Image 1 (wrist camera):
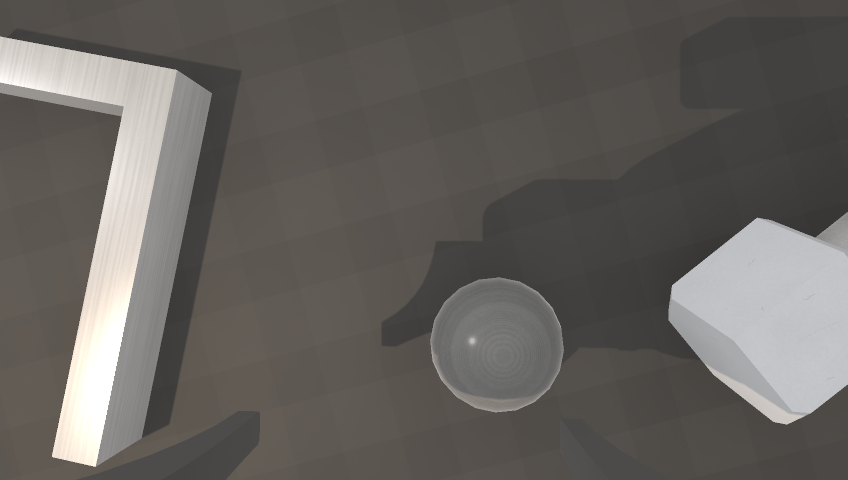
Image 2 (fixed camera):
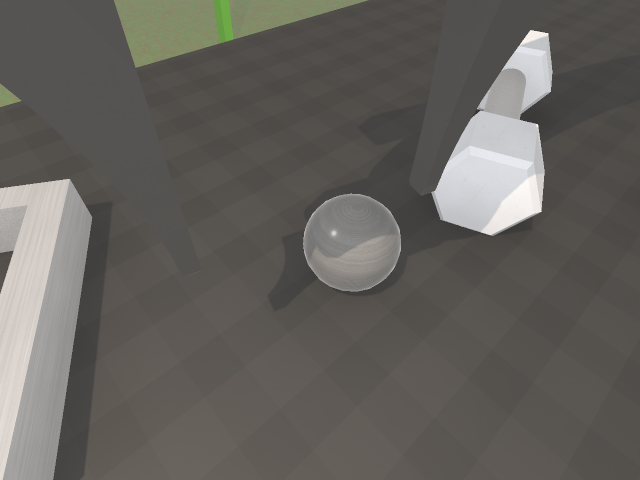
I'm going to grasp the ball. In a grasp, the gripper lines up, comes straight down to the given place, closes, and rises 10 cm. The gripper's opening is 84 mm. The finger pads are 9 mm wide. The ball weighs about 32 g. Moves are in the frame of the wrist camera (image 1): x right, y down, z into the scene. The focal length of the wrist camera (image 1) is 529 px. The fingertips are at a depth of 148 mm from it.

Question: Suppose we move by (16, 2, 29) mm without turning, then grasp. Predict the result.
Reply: A finger catches its edge, and pushes it aside.

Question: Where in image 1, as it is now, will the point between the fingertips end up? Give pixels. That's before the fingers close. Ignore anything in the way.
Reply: (459, 405)

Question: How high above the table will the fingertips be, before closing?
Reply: 36 mm
